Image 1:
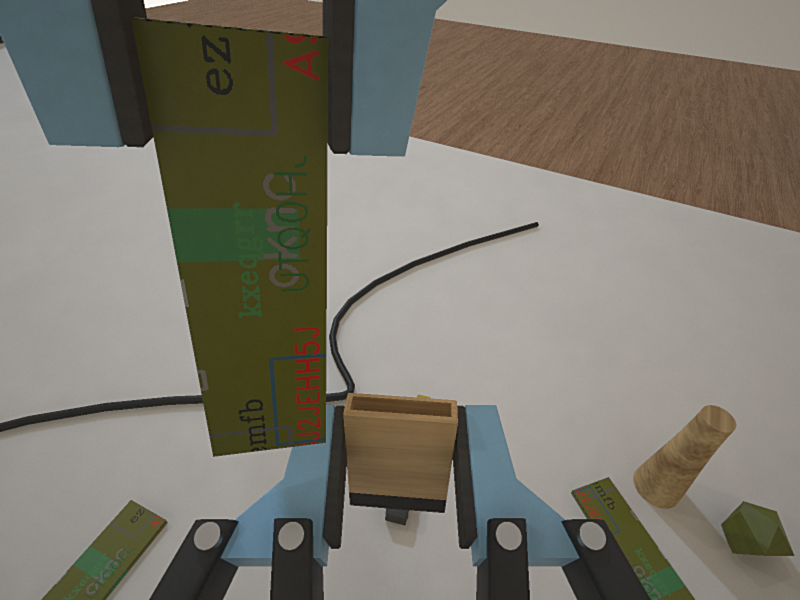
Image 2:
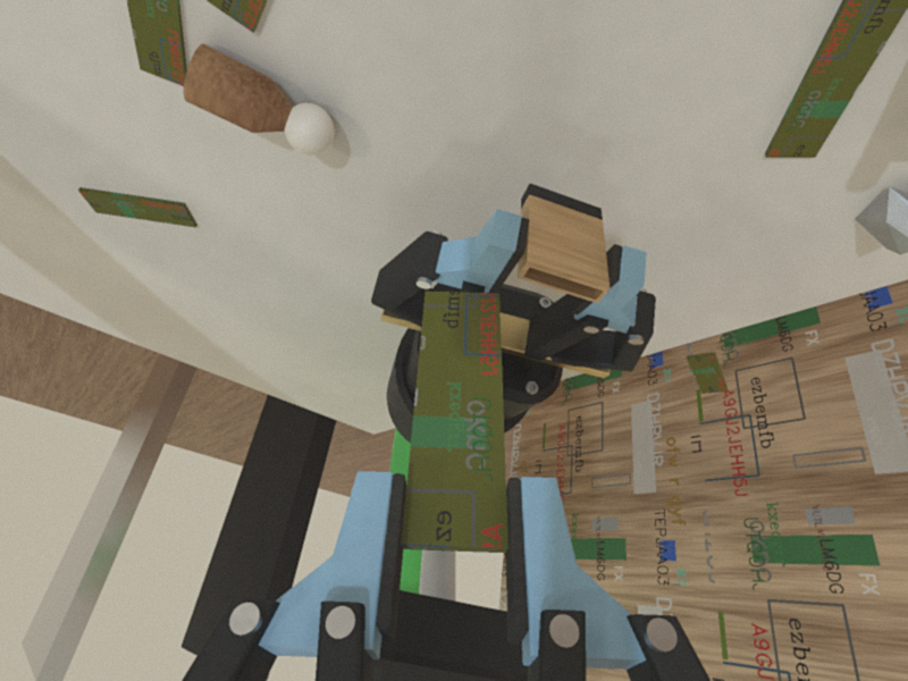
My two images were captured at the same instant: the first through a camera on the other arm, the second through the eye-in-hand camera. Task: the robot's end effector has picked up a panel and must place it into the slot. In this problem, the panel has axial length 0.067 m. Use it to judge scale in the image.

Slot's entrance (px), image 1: (401, 406)
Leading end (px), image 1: (271, 444)
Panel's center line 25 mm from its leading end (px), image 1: (262, 336)
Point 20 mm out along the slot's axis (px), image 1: (403, 331)
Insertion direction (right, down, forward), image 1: [-0.02, 0.83, 0.56]
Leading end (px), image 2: (462, 295)
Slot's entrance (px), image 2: (563, 284)
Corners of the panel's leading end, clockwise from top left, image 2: (425, 290), (499, 292), (498, 299), (425, 297)
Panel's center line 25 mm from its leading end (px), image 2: (459, 369)
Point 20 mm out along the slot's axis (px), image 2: (565, 344)
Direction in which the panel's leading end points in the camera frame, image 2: [0.03, -0.77, 0.64]
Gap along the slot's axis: 1.8 mm
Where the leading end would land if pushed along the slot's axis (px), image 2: (462, 290)
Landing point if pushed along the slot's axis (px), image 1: (272, 451)

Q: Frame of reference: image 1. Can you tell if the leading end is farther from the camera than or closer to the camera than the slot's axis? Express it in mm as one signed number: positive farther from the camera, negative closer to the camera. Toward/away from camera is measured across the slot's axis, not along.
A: -7.3

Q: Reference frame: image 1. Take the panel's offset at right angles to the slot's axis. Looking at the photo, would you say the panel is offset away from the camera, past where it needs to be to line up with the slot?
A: No

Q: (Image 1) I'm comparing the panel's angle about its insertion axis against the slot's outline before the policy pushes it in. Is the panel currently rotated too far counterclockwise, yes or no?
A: Yes.

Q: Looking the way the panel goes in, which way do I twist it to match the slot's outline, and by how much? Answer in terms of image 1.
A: Clockwise, 17.6°

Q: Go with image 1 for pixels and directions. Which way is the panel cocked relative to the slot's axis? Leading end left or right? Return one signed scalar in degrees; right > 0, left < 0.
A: -4.3

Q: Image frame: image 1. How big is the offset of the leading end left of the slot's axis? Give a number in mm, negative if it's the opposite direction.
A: 26.0

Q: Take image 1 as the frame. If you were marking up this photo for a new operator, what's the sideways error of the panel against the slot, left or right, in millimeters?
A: Left, 26.0 mm

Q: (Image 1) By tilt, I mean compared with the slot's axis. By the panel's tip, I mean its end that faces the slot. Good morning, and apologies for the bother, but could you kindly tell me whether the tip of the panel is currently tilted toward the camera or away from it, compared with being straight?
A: Toward

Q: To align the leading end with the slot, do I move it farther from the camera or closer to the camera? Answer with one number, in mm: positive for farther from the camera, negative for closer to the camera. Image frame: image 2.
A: -4.1

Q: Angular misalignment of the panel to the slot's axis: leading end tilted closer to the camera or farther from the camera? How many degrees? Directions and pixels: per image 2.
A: 2.0° farther

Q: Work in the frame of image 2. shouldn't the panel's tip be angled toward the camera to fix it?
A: yes
